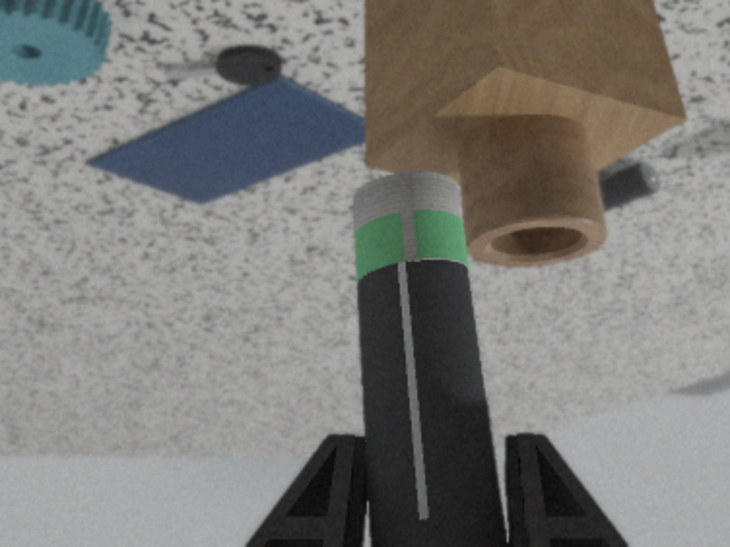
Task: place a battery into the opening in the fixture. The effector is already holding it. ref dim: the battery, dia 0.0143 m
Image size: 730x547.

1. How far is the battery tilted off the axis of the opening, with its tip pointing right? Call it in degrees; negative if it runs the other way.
-3.6

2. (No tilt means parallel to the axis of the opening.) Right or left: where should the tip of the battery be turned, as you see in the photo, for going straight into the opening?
right

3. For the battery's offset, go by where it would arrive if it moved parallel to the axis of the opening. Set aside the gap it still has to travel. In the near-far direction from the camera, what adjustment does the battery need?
Move it farther from the camera.
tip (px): (405, 191)
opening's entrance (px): (536, 245)
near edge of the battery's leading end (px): (399, 170)
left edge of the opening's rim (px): (490, 249)
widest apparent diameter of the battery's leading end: 106 px
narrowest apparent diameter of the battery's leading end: 41 px
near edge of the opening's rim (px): (537, 229)
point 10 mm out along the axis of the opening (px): (546, 312)
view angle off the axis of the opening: 72.9°
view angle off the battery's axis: 68.9°
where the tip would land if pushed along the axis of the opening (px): (404, 176)
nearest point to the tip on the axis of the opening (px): (538, 257)
